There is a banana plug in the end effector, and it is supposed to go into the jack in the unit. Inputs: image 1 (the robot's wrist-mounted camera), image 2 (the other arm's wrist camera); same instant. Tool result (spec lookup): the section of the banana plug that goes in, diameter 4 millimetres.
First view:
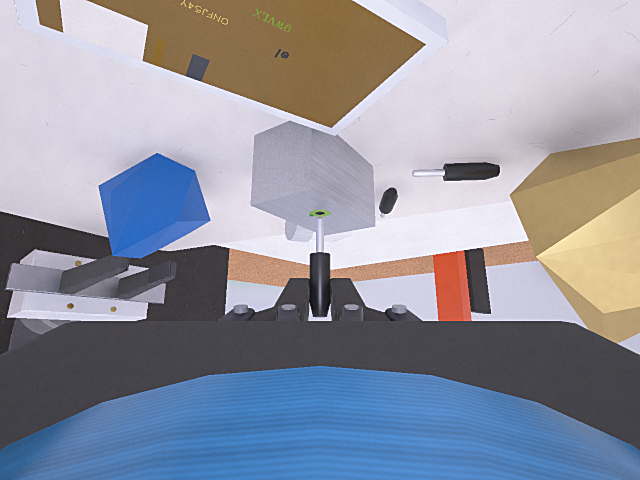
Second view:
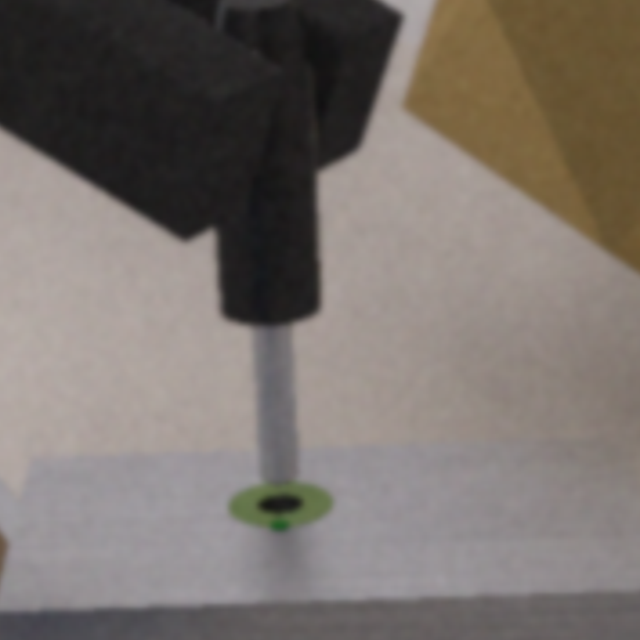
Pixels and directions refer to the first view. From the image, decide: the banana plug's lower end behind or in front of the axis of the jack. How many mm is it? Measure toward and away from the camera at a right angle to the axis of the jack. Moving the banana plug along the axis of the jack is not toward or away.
0 mm

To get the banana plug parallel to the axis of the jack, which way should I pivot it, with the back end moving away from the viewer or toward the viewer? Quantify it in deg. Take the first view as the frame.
0°
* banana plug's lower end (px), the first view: (320, 218)
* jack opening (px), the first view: (320, 213)
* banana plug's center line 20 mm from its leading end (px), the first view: (320, 258)
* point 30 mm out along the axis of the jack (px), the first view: (320, 273)
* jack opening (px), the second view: (280, 504)
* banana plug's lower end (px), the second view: (279, 479)
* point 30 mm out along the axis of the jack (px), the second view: (265, 213)
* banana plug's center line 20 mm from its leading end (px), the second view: (269, 287)
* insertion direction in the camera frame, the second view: [0.06, 0.84, 0.55]
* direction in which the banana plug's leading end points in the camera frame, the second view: [0.06, 0.84, 0.55]
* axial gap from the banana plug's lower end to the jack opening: 3 mm
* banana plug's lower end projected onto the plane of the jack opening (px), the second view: (280, 504)
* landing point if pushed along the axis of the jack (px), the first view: (320, 213)

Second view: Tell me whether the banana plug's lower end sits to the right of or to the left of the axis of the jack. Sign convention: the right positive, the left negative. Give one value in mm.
0
